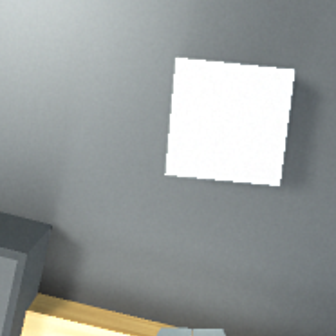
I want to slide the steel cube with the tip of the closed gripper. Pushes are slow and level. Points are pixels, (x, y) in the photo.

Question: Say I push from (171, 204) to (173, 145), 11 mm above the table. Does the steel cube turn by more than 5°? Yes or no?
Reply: Yes
